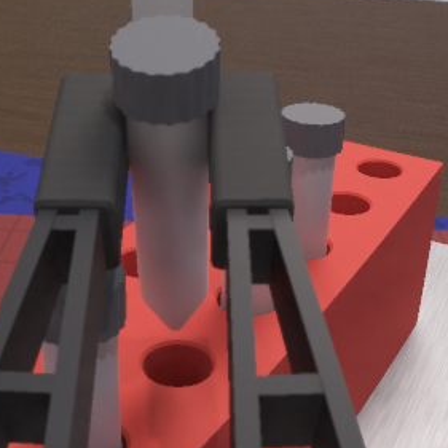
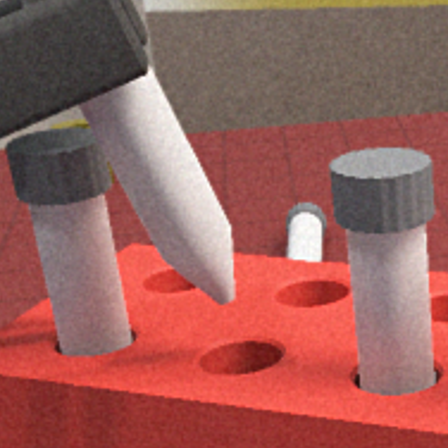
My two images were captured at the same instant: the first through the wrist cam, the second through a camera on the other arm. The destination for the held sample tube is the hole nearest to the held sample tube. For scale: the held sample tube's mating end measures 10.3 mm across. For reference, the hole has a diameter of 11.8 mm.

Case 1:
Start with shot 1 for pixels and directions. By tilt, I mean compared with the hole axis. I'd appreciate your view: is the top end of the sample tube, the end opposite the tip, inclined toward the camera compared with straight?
Yes

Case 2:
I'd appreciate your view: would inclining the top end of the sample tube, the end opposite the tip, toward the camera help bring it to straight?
No

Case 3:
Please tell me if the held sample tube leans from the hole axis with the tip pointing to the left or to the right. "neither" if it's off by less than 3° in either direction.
neither

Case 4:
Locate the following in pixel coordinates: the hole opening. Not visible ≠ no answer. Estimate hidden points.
(177, 362)

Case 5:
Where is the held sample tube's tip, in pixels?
(175, 324)

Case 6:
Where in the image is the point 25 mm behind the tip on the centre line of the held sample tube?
(171, 215)

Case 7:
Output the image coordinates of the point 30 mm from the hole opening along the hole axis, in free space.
(179, 202)

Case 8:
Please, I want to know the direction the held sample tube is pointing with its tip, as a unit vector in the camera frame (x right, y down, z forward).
[0.04, 0.80, 0.60]

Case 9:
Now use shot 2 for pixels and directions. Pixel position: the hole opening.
(240, 354)

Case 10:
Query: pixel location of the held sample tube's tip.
(226, 300)

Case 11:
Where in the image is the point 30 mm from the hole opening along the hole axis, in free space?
(210, 148)

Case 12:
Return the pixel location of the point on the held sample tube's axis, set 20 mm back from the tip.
(159, 171)

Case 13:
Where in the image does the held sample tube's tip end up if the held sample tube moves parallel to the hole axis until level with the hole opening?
(234, 354)

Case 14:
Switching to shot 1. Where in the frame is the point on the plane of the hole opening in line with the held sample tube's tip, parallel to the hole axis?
(174, 365)
